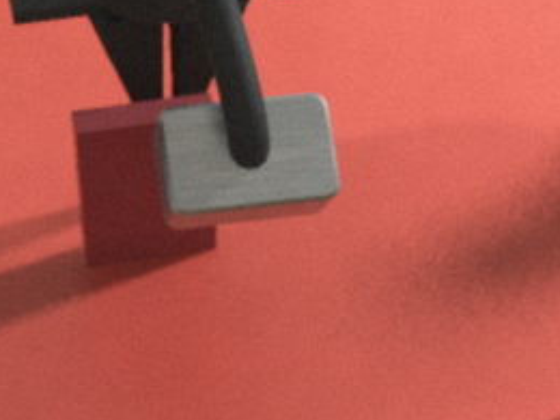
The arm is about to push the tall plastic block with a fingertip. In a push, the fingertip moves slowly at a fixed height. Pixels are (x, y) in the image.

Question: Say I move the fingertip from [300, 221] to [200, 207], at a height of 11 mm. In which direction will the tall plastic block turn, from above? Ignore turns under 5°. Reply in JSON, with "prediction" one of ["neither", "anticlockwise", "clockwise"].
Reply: {"prediction": "anticlockwise"}
